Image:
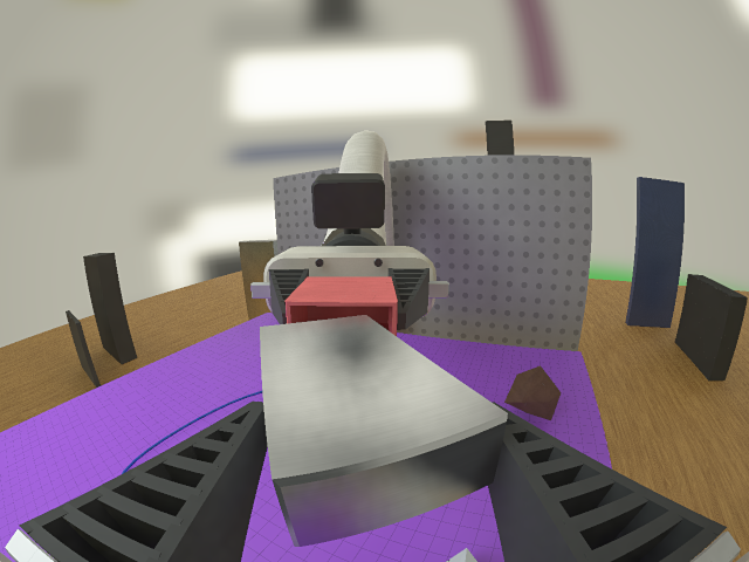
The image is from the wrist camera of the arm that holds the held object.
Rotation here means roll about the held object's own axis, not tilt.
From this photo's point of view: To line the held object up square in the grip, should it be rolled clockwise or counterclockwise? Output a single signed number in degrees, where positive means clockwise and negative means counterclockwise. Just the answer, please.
2.1
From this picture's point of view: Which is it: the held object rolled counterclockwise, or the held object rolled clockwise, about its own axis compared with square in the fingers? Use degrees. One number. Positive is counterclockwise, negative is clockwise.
2.1
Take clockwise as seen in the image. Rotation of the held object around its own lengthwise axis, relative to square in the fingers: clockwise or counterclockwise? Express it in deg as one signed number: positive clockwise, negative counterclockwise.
-2.1
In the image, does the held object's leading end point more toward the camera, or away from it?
away
